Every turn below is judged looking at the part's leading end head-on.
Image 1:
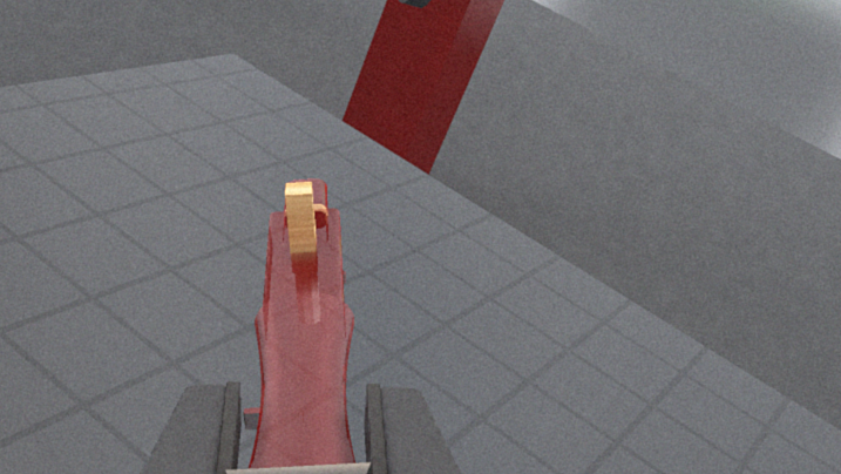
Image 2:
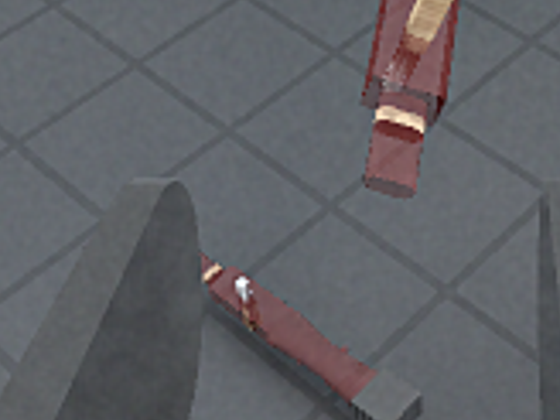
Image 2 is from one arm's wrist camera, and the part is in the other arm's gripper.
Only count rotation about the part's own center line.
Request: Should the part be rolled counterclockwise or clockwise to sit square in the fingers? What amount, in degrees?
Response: counterclockwise, 5°
